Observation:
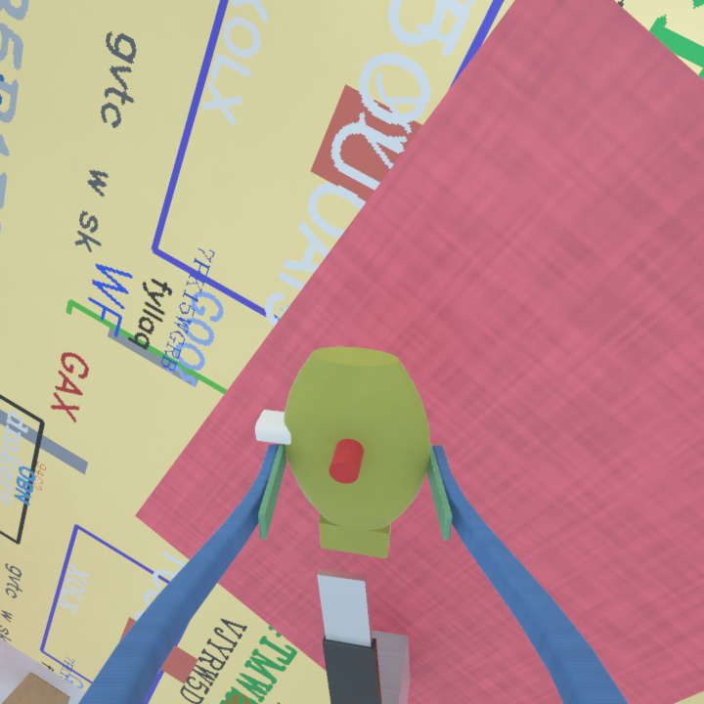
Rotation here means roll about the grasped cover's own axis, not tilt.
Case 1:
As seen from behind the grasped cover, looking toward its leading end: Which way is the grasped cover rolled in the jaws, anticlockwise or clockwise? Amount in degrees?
10° clockwise
